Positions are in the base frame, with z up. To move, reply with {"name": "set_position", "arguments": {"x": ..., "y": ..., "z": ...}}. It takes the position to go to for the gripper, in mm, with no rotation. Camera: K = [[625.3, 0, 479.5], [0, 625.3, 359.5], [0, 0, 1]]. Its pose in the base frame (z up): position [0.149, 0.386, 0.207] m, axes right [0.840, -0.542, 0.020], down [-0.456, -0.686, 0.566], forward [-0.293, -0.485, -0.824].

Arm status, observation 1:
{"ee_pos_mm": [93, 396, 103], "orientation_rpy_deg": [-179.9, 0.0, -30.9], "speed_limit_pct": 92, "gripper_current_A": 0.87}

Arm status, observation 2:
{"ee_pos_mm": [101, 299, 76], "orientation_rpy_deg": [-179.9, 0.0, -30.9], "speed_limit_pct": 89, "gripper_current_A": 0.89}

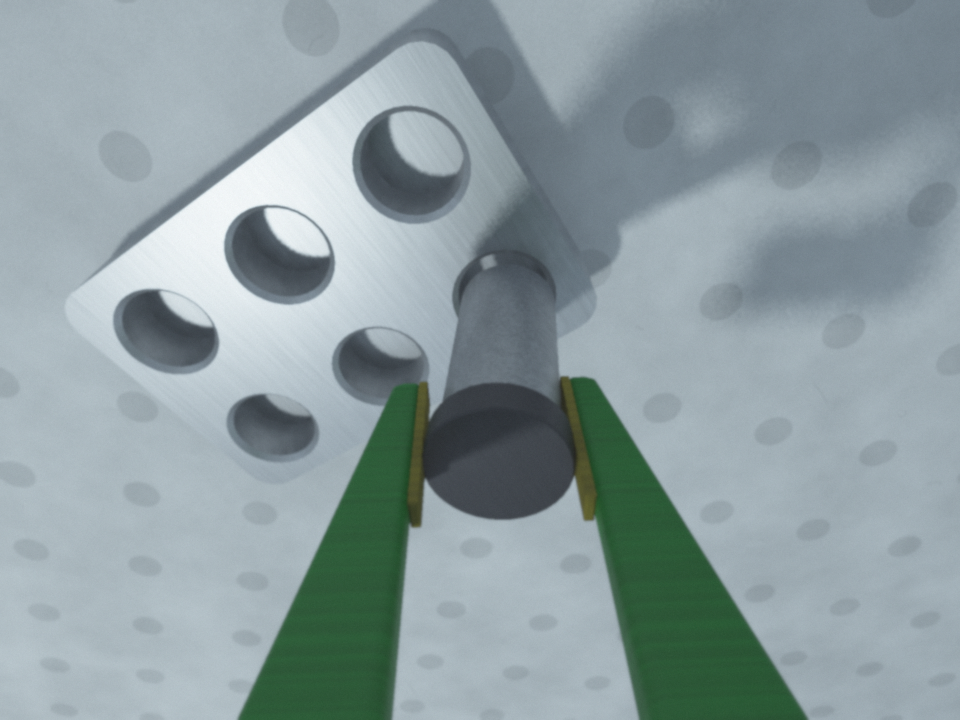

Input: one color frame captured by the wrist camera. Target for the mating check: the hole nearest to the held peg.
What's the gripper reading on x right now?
101
